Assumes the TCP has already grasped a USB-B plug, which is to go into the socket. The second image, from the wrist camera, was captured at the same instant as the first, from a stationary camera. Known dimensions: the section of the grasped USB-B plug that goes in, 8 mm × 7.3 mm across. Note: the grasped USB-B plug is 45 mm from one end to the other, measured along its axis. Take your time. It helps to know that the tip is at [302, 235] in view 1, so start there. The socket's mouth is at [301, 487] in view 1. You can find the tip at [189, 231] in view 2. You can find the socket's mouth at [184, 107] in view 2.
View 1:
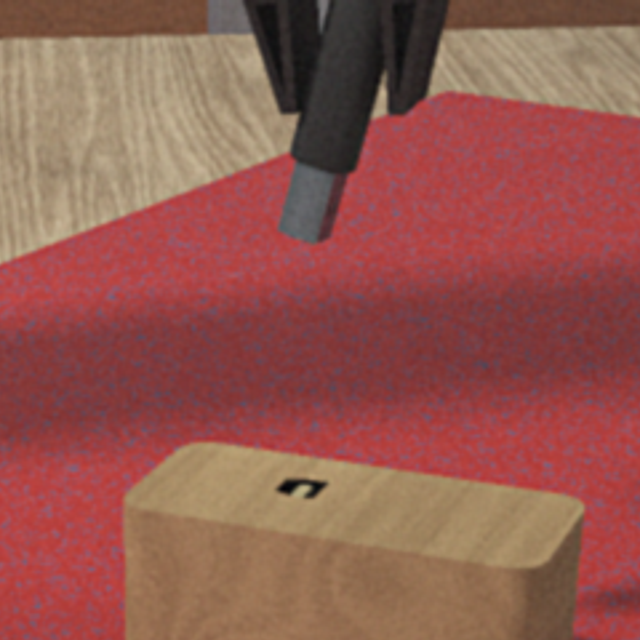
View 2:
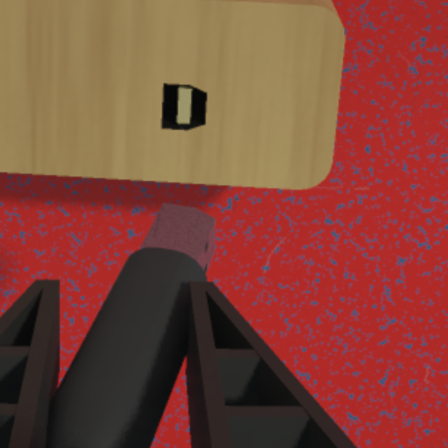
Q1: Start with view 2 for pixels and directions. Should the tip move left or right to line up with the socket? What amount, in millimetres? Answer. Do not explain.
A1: Left, 2.2 mm

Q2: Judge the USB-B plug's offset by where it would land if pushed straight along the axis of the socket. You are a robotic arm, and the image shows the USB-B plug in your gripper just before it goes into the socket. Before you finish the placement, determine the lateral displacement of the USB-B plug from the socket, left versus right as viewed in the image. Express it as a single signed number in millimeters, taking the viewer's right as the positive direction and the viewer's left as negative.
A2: +2.2 mm

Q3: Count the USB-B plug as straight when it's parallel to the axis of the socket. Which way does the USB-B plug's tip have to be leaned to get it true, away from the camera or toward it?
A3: Away

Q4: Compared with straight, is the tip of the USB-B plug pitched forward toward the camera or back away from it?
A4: The tip is pitched forward toward the camera.

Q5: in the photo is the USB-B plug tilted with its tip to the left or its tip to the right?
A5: right

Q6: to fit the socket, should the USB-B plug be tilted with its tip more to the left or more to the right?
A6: left

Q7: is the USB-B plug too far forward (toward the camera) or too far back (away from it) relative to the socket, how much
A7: too far back, 3.0 mm
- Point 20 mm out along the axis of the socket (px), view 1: [304, 375]
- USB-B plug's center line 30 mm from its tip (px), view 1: [352, 51]
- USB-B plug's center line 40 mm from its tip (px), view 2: [95, 434]
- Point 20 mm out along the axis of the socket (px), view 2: [180, 149]
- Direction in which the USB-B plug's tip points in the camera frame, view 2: [0.25, -0.41, 0.88]
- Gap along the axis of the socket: 42.6 mm
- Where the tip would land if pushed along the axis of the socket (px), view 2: [195, 124]
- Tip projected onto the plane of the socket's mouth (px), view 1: [295, 479]

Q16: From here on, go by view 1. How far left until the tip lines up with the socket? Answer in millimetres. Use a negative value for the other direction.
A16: -1.0

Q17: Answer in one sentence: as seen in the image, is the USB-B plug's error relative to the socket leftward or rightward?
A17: Its error is leftward.
